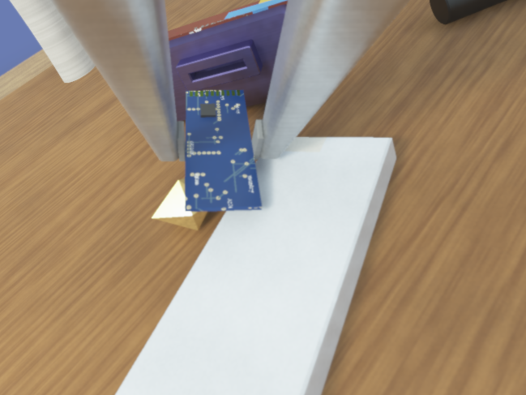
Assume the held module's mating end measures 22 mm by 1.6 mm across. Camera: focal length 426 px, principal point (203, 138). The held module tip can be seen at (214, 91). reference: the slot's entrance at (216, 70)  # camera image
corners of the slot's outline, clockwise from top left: (189, 74), (242, 59), (245, 67), (192, 81)
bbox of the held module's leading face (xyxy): [186, 89, 243, 94]
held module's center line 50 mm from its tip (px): (221, 188)
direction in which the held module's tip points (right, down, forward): [-0.02, -0.66, 0.75]
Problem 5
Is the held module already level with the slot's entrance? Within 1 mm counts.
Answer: no
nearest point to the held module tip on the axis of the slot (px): (210, 84)
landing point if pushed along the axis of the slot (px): (220, 78)
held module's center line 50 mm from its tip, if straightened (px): (175, 182)
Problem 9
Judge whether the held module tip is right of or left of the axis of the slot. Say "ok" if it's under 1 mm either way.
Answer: right
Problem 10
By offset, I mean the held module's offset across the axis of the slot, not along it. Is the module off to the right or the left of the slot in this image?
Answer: The right
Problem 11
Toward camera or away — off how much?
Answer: 2 mm away from the camera.
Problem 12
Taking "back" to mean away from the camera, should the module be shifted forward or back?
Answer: forward
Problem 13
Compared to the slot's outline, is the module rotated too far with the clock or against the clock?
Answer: with
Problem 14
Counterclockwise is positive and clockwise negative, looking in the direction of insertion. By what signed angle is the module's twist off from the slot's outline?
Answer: -24.0°
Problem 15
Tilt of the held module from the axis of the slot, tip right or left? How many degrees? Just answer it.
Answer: left, 15.4°
